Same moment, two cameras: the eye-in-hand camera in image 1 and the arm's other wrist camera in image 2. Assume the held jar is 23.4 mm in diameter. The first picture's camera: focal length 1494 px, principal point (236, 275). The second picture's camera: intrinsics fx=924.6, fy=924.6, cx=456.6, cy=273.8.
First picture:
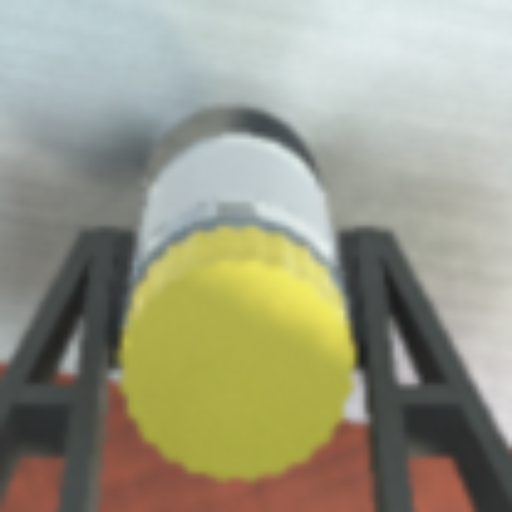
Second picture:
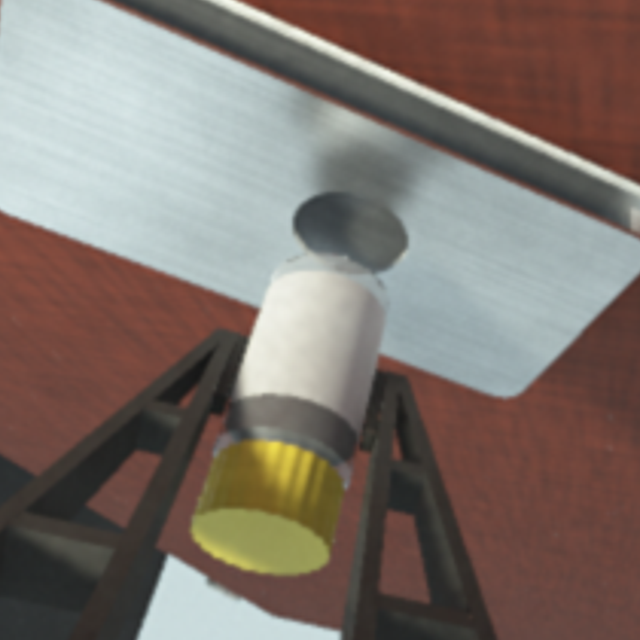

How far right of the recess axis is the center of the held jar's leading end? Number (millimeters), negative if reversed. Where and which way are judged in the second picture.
-0.6
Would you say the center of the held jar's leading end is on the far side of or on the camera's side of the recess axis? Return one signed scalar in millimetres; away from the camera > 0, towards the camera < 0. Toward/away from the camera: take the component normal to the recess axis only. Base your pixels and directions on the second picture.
0.0
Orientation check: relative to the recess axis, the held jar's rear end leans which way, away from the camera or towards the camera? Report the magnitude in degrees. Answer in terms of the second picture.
Towards, 0.1°
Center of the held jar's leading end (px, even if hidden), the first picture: (235, 221)
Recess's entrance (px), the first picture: (231, 192)
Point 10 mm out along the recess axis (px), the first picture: (231, 211)
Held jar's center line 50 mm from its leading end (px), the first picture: (237, 357)
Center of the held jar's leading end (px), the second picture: (332, 287)
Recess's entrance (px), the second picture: (350, 235)
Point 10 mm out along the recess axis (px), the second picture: (340, 270)
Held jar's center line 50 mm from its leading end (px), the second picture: (267, 518)
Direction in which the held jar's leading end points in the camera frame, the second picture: [0.12, -0.73, 0.67]
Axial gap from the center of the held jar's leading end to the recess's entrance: 14.8 mm
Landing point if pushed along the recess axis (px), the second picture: (347, 234)
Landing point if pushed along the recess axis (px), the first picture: (235, 192)
